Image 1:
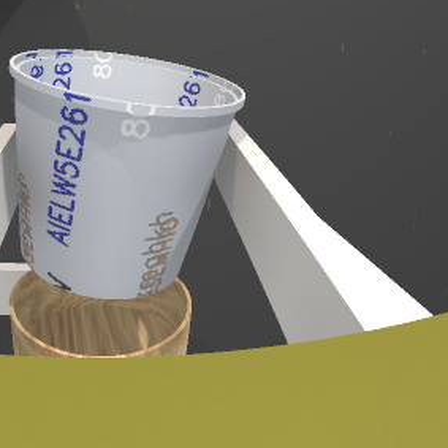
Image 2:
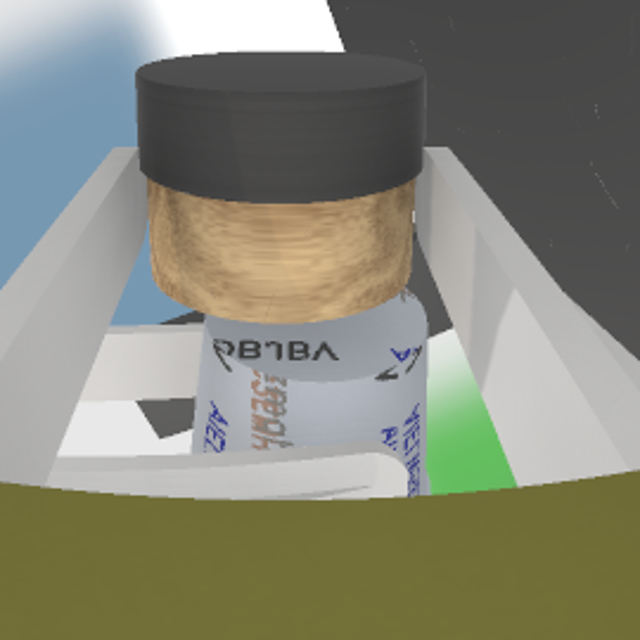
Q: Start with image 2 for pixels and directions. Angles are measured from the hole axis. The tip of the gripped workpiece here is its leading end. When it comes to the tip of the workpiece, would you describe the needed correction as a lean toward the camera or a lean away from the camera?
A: Away
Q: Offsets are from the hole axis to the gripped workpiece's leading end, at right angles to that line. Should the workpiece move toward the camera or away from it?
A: toward
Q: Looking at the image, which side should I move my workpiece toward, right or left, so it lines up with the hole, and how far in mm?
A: Left, 8 mm
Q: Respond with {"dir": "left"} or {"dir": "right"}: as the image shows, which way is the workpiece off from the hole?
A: {"dir": "right"}
